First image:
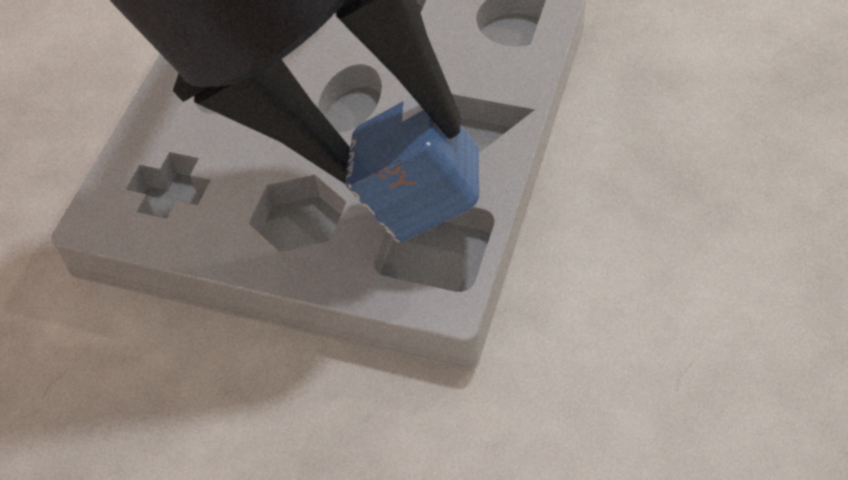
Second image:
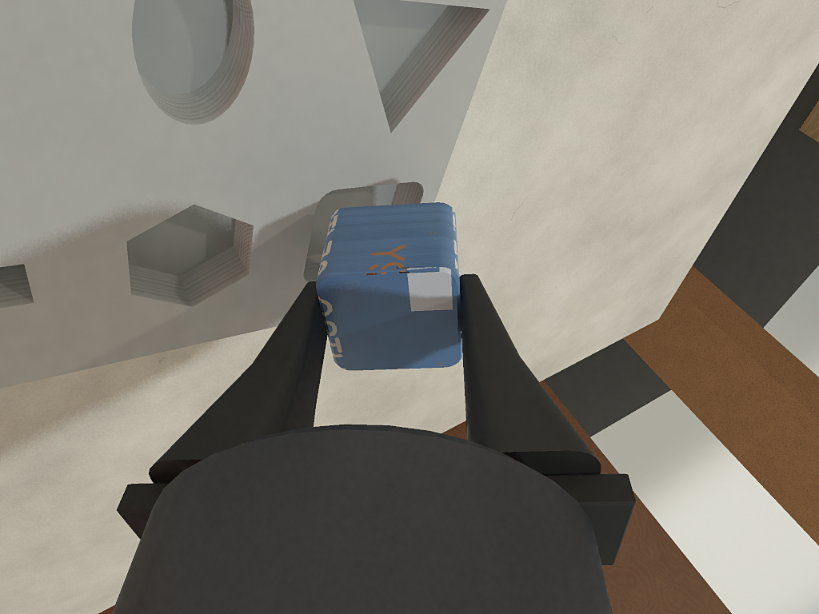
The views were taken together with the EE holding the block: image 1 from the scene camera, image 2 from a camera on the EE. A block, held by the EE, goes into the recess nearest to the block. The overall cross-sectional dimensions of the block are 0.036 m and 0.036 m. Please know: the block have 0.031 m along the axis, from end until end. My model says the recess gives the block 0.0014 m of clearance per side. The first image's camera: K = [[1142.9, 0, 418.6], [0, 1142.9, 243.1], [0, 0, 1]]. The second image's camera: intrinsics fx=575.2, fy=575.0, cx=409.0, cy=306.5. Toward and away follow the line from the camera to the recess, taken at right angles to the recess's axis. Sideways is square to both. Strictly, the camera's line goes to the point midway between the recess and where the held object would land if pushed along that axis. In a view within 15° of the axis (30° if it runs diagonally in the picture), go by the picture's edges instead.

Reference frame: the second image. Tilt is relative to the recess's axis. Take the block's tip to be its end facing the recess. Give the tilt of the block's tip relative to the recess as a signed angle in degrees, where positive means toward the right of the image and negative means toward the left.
+23°

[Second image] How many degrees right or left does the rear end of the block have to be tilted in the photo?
23° right.

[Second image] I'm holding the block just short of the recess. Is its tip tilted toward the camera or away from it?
Away from the camera.

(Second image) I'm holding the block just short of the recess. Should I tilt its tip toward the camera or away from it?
Toward the camera.

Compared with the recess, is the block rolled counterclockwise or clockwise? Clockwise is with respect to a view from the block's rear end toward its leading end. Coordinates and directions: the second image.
Counterclockwise

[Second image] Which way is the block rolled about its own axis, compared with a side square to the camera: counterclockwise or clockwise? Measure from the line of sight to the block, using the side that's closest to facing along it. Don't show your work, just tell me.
Counterclockwise

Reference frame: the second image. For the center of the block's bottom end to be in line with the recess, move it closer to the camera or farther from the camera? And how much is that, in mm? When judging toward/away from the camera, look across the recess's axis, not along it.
Farther, 5.9 mm

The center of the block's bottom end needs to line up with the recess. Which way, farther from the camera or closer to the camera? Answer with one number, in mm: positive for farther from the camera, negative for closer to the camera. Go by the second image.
5.9

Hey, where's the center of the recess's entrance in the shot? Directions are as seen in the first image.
(434, 241)

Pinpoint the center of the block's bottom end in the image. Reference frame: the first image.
(438, 194)

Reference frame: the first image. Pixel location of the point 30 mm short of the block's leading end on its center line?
(390, 138)

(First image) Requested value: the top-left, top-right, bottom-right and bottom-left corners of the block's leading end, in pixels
(401, 184), (478, 145), (478, 205), (396, 245)

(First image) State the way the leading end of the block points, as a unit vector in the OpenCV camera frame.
[0.56, 0.63, 0.54]

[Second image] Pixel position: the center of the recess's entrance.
(363, 234)

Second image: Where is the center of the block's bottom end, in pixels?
(397, 254)

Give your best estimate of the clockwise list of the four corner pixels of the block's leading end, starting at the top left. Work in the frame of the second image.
(331, 209), (452, 202), (455, 294), (350, 299)

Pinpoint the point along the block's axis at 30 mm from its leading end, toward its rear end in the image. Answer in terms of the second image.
(392, 322)

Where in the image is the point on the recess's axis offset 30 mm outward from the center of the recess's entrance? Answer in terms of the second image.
(408, 297)

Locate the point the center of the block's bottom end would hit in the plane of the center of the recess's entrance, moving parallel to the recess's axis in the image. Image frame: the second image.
(368, 215)

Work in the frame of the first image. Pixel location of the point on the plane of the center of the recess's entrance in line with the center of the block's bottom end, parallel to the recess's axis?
(440, 225)
